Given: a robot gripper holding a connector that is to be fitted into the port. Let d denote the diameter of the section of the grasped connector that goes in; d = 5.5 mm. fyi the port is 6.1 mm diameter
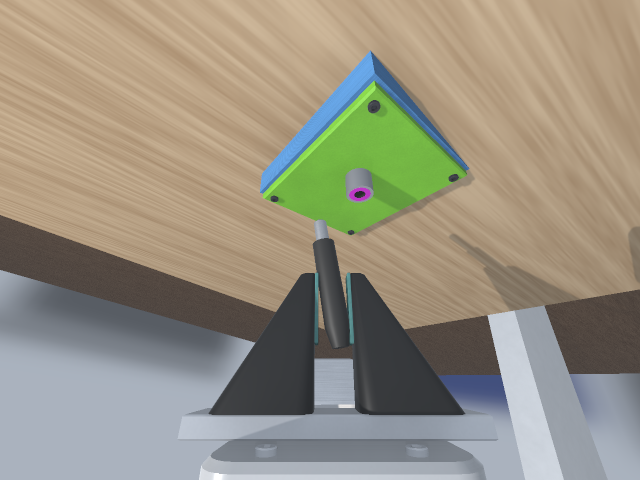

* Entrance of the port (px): [359, 194]
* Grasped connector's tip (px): [319, 221]
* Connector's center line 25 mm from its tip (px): [328, 274]
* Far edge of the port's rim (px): [359, 197]
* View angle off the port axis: 53 degrees
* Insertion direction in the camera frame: [0.00, -0.89, 0.46]
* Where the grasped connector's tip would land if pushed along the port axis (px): [319, 176]
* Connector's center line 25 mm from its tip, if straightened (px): [319, 275]

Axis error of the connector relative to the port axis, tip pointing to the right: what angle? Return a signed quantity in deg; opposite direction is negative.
-8

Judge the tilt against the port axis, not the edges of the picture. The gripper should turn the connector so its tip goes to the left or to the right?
So the tip goes to the right.

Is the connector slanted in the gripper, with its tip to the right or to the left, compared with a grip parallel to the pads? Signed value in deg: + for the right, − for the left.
-8

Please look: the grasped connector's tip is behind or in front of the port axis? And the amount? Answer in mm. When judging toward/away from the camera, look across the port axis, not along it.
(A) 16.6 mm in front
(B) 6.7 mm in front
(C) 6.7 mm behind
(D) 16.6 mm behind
A

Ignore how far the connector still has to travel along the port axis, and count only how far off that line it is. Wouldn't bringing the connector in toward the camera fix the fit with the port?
No
